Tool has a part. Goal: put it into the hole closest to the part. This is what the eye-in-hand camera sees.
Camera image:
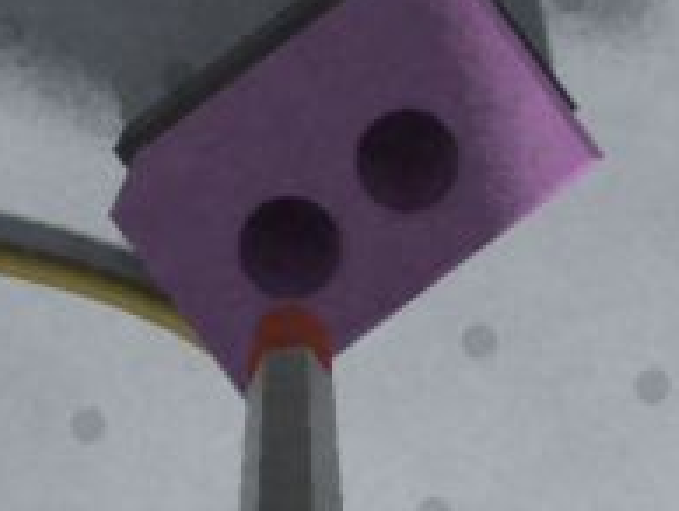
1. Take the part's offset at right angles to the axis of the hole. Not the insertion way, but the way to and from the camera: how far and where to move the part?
1.4 mm closer to the camera

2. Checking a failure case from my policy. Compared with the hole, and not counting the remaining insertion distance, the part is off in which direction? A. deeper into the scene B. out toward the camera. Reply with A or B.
A
